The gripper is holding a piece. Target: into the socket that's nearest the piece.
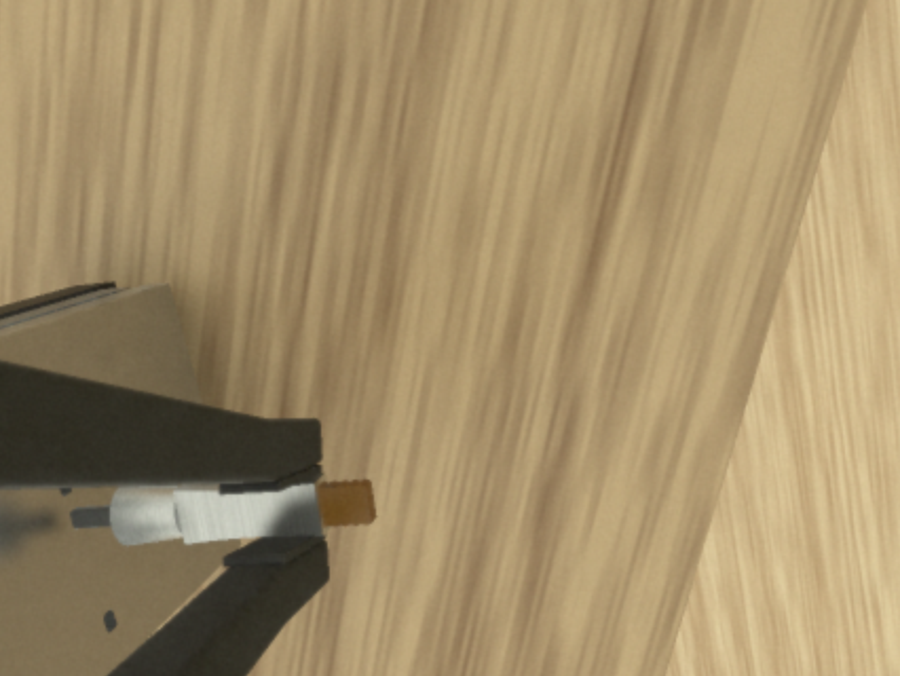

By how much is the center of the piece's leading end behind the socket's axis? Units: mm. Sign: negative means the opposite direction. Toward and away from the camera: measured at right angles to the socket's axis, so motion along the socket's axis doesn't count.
-0.1
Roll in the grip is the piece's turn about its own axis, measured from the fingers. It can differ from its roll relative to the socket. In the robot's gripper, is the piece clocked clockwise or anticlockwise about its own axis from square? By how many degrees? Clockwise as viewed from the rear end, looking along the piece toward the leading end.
Unclear from this view: somewhere between 5° anticlockwise and 35° anticlockwise. A closer look or another angle would help.
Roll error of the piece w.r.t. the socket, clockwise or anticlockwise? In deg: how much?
Can't tell exactly from this view: probably between 26° clockwise and 5° anticlockwise. A closer look or another angle would help.
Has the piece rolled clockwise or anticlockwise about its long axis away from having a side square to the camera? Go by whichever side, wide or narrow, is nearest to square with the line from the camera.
Anticlockwise
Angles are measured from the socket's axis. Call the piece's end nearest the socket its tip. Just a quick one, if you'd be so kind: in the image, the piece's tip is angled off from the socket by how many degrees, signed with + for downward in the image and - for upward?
-3°
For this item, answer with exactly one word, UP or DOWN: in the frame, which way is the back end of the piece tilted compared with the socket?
DOWN
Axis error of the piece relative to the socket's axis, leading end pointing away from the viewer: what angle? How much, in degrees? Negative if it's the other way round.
-1
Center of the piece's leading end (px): [76, 517]
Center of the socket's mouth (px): [64, 484]
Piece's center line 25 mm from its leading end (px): [198, 511]
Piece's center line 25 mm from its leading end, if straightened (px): [196, 505]
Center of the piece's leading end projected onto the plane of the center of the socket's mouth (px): [64, 519]
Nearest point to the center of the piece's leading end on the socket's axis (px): [76, 483]
